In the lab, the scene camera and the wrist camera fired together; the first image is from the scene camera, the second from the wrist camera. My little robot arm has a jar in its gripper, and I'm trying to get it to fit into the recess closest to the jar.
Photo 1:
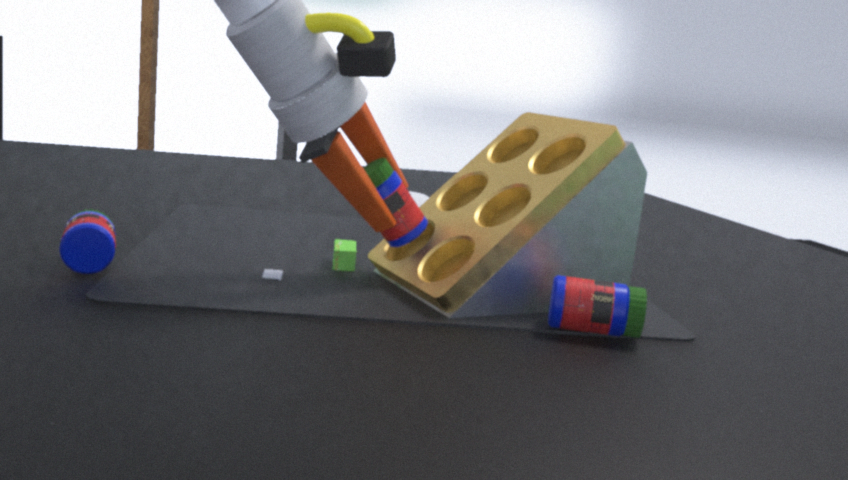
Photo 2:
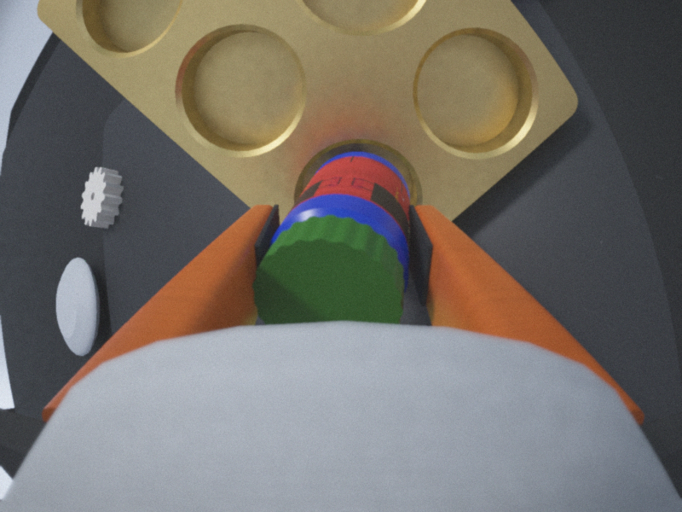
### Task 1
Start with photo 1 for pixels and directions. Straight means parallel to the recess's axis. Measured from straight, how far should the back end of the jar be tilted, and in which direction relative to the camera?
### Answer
9°, toward the camera
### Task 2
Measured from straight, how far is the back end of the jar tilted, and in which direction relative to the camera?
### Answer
9°, away from the camera
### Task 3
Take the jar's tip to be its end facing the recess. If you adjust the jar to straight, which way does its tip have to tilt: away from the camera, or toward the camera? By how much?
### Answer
Away from the camera, 9 degrees
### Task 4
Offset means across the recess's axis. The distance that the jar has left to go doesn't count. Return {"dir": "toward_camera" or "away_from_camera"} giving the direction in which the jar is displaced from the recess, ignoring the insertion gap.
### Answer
{"dir": "toward_camera"}
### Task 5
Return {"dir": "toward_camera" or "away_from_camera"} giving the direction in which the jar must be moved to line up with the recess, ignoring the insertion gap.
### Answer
{"dir": "away_from_camera"}
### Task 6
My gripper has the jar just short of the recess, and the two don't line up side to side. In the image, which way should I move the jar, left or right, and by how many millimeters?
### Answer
Left, 2.7 mm
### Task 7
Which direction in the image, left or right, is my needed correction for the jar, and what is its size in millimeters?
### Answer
Left, 2.7 mm
